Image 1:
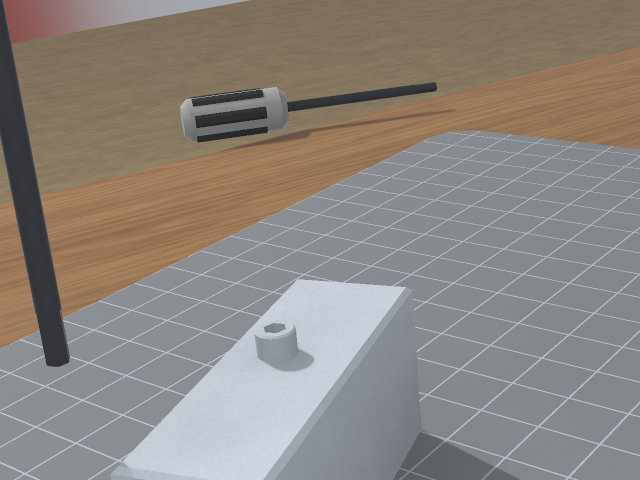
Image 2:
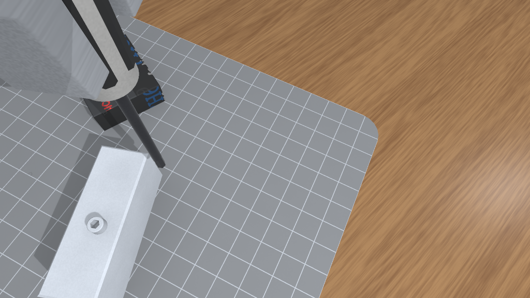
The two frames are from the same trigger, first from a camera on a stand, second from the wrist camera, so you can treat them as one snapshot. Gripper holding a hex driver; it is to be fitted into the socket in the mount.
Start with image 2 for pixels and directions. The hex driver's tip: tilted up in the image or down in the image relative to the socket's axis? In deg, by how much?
Up, 0.2°
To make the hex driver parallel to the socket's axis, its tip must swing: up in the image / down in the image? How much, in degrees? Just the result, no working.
Down, 0.2°
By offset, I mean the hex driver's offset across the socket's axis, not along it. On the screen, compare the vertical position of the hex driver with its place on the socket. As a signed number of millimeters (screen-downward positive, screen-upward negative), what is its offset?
-29.8 mm
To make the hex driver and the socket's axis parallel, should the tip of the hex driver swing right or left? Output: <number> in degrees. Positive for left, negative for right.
-0.3
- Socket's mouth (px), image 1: (274, 328)
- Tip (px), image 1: (58, 362)
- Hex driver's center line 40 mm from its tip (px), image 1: (15, 141)
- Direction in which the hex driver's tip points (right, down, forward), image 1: [0.09, 0.93, 0.35]
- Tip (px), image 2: (161, 164)
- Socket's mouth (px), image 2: (94, 224)
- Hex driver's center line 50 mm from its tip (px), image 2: (131, 114)
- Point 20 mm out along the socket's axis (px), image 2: (75, 214)
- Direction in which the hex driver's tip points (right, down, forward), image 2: [-0.06, 0.43, 0.90]
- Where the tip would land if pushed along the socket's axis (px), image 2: (164, 169)
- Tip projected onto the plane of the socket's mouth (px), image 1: (65, 399)
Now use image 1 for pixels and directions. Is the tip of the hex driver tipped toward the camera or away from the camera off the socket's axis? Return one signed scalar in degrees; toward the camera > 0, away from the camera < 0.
+0.3
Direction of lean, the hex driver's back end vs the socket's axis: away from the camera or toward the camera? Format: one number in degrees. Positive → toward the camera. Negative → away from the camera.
-0.3
